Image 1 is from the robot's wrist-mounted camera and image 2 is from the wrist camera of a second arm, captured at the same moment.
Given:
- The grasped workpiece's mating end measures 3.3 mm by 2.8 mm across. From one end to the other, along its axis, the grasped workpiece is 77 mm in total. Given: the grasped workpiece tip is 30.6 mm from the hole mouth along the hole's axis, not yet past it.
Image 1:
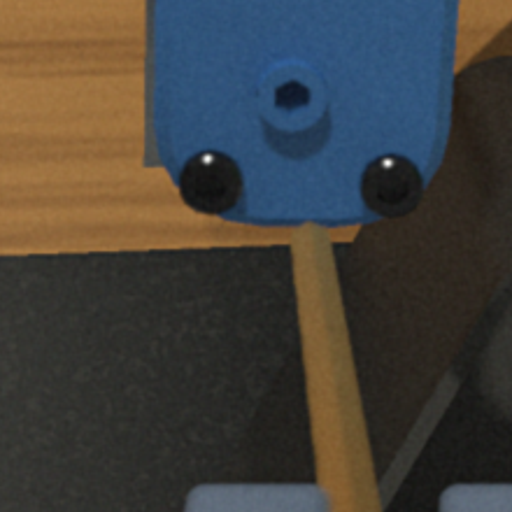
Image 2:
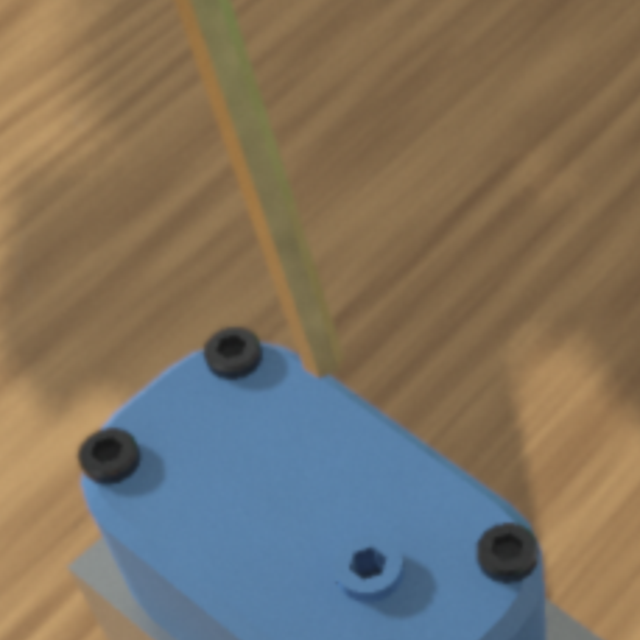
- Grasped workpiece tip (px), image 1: (309, 240)
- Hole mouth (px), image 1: (292, 98)
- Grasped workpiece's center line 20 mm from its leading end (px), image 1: (324, 340)
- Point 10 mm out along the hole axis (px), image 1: (296, 138)
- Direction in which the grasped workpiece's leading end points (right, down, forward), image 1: [-0.09, -0.23, 0.97]
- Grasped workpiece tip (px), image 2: (324, 364)
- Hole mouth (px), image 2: (367, 563)
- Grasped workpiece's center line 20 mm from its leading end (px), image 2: (258, 168)
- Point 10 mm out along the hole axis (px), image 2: (354, 506)
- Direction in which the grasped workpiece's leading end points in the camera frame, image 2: [0.10, 0.58, 0.81]
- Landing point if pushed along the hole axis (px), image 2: (370, 563)
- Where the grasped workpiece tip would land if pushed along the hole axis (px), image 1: (293, 100)
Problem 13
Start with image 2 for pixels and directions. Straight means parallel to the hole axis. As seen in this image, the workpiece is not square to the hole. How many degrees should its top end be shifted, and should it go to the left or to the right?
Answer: 4 degrees, to the right
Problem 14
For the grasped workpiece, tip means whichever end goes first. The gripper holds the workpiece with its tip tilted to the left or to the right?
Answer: The tip is tilted to the right.
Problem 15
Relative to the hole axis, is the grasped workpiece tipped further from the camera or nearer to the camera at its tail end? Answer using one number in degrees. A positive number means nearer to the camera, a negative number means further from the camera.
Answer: -5
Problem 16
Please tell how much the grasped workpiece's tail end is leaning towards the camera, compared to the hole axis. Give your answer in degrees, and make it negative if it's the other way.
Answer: -5
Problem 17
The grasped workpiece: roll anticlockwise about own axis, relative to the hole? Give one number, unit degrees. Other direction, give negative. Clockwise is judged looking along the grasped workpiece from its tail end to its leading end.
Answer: 4
